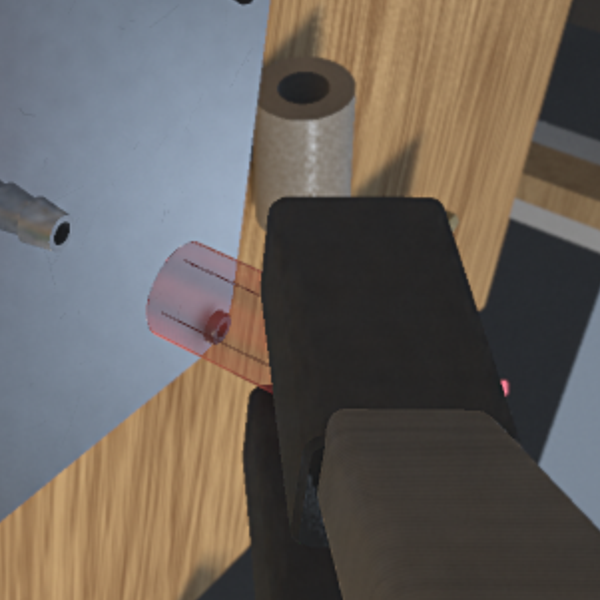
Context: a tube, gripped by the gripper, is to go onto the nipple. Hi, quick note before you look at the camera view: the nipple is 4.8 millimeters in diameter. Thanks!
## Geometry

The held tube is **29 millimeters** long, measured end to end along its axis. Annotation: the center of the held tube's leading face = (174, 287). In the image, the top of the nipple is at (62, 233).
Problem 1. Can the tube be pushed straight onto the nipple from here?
Yes. It's lined up and straight, so slide it straight on.
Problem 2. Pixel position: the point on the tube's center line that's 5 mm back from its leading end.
(221, 309)
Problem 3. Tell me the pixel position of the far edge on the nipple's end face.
(71, 238)
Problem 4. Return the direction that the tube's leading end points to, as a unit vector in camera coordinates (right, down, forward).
[-0.78, -0.42, 0.47]
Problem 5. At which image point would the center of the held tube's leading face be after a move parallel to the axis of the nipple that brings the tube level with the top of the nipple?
(62, 233)
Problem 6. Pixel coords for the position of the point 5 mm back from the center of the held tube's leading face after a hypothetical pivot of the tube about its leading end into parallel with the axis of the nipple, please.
(221, 309)
